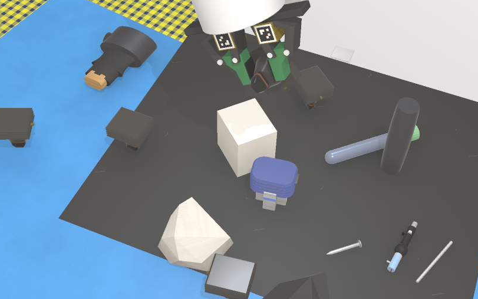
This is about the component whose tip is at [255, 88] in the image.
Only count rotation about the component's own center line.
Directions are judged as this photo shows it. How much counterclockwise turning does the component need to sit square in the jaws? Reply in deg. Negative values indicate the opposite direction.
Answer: -17
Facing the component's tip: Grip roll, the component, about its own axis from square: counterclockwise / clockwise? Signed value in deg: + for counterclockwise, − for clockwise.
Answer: 17
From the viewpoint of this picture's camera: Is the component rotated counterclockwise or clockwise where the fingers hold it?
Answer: Counterclockwise
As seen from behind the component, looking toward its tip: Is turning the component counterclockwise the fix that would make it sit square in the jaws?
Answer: Yes
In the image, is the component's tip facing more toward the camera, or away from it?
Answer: Toward
